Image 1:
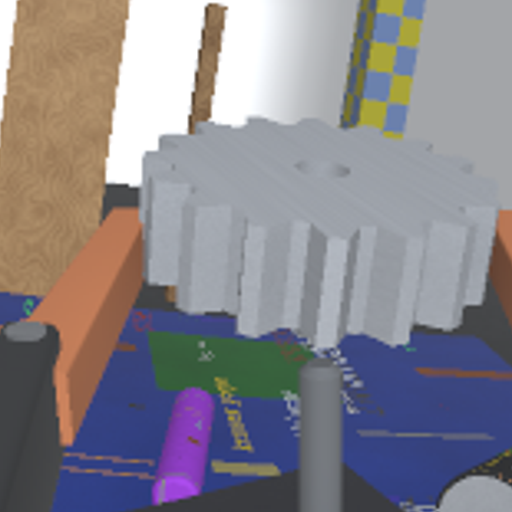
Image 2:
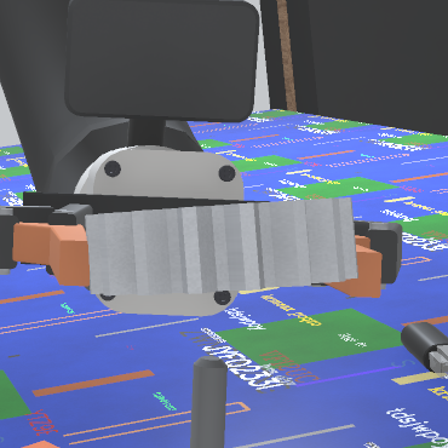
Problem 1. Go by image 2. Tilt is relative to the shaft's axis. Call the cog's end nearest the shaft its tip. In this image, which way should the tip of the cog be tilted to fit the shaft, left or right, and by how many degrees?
Left, 7 degrees
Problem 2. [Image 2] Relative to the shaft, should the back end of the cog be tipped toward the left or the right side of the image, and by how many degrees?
Toward the right side, 7 degrees
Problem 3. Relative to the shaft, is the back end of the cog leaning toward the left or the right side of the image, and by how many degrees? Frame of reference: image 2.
Toward the left side, 7 degrees
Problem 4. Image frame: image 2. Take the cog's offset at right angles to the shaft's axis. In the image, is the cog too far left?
No
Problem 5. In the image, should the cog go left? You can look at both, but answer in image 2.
Yes
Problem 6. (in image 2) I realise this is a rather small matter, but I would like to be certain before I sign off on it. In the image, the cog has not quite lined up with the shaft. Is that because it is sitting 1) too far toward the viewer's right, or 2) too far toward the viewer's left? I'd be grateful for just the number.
1
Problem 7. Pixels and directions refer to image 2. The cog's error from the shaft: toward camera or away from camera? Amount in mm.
Toward camera, 2.8 mm.
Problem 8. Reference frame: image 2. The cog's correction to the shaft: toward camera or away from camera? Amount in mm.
Away from camera, 2.8 mm.
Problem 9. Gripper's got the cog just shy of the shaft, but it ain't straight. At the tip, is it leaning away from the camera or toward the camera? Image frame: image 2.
Toward
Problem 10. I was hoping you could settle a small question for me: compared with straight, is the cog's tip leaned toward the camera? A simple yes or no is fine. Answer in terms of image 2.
Yes
